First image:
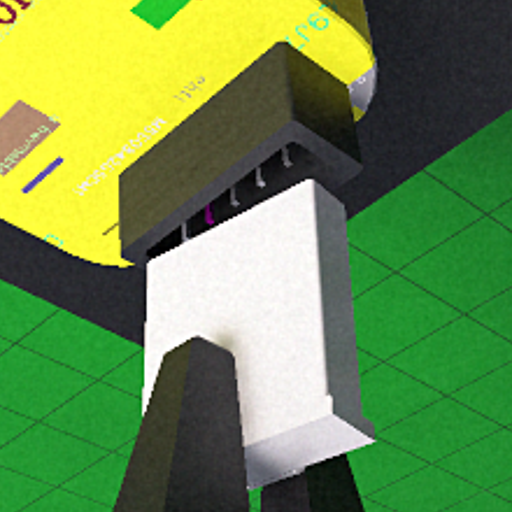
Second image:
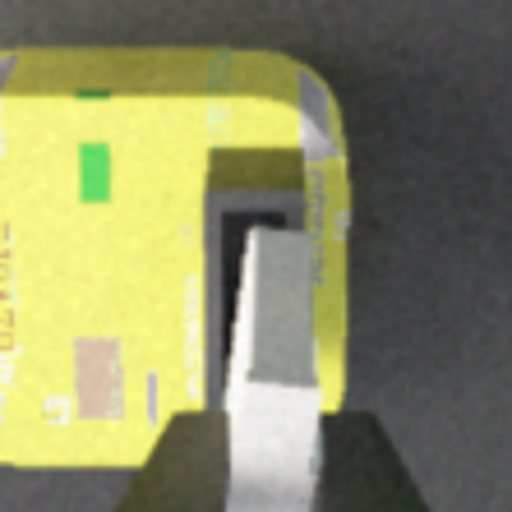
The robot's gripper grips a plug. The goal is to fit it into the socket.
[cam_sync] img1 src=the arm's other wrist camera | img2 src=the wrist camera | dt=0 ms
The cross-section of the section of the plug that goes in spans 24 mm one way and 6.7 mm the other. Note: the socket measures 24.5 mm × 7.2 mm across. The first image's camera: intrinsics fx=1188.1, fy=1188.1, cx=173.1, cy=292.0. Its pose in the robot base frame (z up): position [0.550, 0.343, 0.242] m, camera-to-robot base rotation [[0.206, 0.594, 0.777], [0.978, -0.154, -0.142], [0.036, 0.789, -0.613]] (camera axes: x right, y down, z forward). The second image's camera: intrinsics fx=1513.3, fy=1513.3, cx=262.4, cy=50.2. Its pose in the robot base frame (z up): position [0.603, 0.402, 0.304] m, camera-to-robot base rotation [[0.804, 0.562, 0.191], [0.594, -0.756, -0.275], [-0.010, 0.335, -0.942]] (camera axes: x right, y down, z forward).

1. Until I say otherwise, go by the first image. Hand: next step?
Swing the plug's rear end 3° to the right and 3° nearer to the camera, pivoting on its leading end. Roll it 7° anticlockwise, as seen from its rear end. Move the plug 1 mm to the left and 2 mm nearer to the camera. Then slide it straight in.
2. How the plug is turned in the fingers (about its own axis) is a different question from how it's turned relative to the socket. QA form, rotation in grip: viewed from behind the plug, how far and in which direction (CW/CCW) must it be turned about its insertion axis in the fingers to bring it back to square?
7° CCW
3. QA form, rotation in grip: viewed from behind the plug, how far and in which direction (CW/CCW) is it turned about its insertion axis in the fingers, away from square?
7° CW
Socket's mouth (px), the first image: x=236, y=213
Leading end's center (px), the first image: x=243, y=234
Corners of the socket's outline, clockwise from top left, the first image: x=142, y=253, x=292, y=139, x=337, y=169, x=187, y=277
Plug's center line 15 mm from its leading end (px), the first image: x=245, y=345
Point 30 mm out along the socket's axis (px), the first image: x=257, y=441
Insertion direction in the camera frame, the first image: [-0.04, -0.79, 0.61]
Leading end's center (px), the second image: x=268, y=321
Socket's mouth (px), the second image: x=253, y=307
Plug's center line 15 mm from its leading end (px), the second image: x=267, y=403
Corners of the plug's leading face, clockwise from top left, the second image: x=252, y=226, x=312, y=233, x=284, y=411, x=227, y=404
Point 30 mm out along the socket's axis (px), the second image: x=248, y=464
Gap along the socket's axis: 2 mm
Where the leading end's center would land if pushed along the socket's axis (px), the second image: x=268, y=314
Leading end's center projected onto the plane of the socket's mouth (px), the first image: x=242, y=223
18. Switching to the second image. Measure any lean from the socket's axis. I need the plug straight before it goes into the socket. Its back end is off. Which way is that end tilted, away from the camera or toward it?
Away from the camera.
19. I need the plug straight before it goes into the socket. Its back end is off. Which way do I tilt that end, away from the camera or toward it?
Toward the camera.
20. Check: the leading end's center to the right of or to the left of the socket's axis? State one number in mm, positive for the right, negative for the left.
2
